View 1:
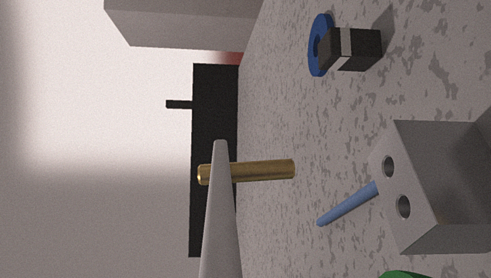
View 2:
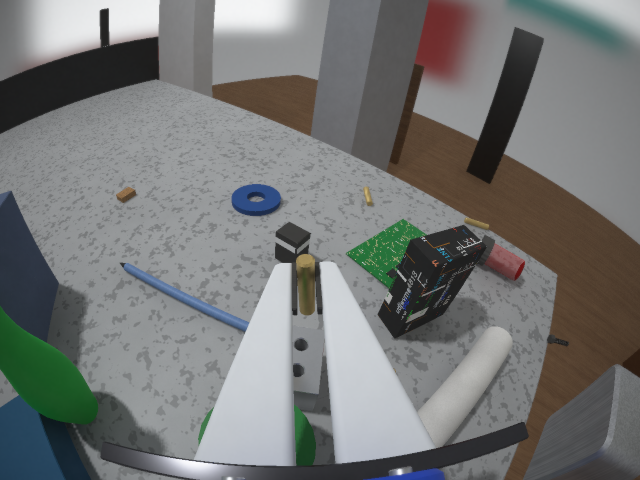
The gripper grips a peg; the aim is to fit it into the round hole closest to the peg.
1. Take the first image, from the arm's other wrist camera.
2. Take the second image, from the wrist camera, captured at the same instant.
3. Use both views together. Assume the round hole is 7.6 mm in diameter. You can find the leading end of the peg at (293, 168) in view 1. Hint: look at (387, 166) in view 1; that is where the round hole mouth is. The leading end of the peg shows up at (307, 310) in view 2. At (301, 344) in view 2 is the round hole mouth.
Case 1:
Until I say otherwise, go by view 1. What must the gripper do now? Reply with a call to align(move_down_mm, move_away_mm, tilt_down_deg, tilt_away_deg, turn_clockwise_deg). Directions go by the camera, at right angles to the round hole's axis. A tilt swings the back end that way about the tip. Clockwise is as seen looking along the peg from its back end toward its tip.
align(-1.0, 1.1, -5, -5, 0)
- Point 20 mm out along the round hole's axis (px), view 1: (334, 166)
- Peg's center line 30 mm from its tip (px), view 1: (207, 174)
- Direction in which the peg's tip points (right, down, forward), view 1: [1.00, -0.06, 0.04]
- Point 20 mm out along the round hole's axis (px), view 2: (304, 325)
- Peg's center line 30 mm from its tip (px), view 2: (305, 264)
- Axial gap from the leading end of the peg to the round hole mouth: 35 mm
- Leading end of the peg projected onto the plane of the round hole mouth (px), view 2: (301, 346)
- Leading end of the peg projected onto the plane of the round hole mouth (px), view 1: (389, 169)
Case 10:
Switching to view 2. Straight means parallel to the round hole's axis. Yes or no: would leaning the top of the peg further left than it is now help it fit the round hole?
no
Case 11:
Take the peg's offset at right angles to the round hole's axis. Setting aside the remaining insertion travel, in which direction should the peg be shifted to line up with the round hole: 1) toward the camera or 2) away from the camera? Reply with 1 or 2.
2
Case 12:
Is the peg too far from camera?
No
